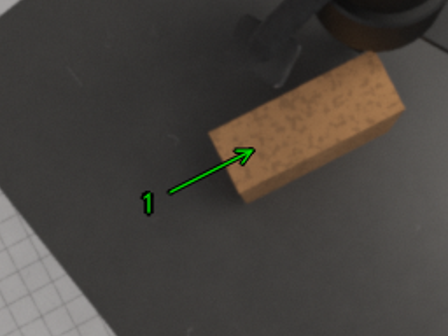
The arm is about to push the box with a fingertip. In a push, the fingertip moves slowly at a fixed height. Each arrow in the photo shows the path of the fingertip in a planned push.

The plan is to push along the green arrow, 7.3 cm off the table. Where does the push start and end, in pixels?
From (170, 192) to (251, 150)

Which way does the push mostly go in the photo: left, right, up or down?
right

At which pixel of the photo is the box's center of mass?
(305, 132)

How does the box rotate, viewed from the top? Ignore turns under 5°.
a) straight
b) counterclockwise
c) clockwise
a
